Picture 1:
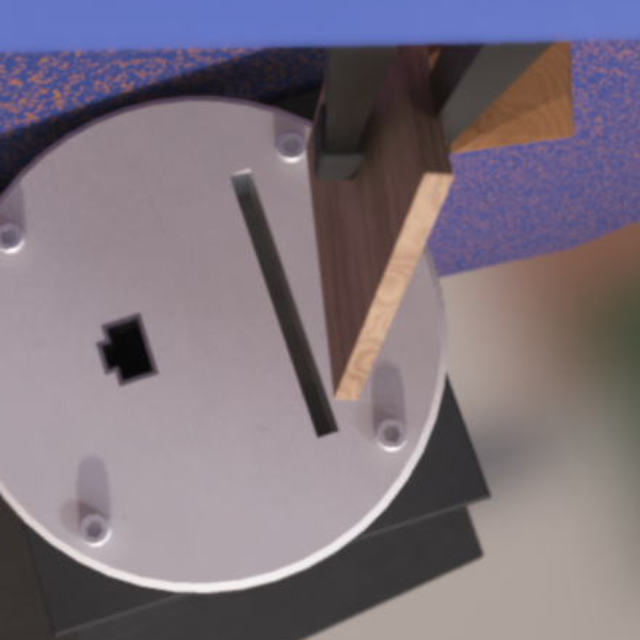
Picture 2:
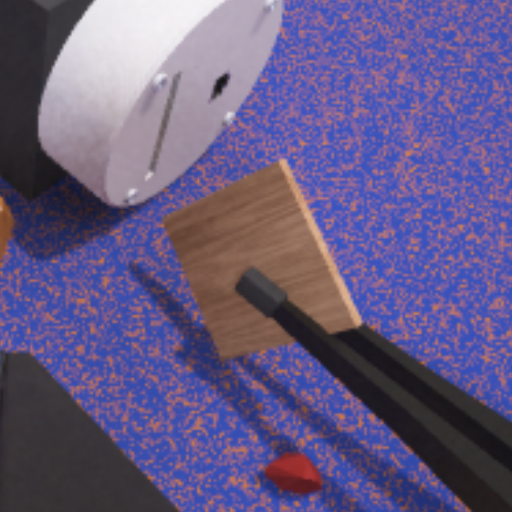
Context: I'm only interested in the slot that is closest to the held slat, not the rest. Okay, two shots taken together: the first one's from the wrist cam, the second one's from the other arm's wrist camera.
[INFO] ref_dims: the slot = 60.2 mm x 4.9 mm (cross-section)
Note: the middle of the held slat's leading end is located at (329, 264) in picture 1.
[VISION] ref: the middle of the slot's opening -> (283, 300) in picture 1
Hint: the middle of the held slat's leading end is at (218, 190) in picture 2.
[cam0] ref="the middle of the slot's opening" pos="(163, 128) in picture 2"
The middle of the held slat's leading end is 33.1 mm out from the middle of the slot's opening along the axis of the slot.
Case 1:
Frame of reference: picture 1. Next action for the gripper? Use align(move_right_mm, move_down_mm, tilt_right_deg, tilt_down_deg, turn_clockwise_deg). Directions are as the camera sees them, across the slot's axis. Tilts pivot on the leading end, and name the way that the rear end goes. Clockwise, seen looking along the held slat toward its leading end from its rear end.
align(-7.8, 2.2, -9, 28, -17)
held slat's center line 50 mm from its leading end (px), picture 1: (395, 67)
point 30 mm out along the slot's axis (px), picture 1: (287, 279)
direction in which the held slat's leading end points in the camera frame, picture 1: [-0.10, 0.62, 0.78]
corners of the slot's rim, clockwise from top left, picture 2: (173, 75), (182, 69), (153, 173), (146, 179)
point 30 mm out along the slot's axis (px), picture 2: (224, 174)
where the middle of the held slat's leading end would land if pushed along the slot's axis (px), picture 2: (149, 138)
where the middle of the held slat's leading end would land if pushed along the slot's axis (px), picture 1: (319, 289)
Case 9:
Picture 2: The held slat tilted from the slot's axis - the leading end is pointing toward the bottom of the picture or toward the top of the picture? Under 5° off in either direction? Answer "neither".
up
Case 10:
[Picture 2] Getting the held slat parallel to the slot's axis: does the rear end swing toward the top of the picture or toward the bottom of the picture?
up
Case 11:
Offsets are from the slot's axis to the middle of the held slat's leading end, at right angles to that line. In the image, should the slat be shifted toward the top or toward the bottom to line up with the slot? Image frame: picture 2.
Toward the top
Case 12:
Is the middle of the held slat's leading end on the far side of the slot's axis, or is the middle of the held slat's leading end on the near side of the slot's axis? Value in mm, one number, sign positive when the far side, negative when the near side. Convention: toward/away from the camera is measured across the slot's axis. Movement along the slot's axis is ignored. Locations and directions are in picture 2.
-5.3
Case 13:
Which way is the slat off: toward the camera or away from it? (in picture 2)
Toward the camera, 5.3 mm.
